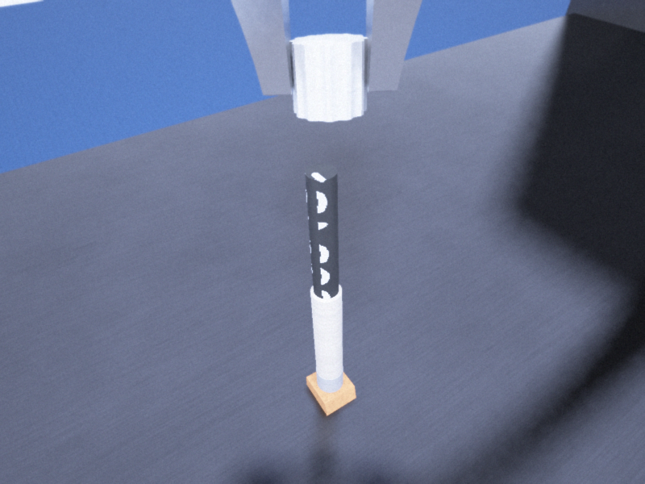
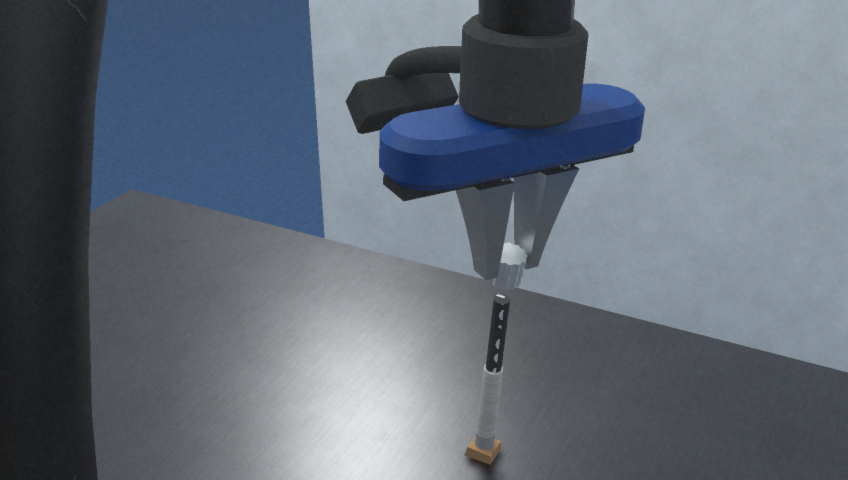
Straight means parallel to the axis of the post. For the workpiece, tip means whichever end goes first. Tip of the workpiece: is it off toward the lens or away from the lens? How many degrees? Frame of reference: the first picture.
Toward the lens, 7°

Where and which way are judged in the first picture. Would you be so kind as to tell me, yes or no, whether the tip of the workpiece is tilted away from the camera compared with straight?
No

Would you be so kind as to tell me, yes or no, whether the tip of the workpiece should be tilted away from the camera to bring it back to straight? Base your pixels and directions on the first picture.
Yes

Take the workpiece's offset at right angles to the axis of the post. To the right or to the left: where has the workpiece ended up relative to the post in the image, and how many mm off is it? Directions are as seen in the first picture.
To the right, 3.0 mm

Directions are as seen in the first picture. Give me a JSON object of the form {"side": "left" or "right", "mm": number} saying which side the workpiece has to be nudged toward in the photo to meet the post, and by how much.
{"side": "left", "mm": 3.0}

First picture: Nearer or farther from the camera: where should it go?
nearer
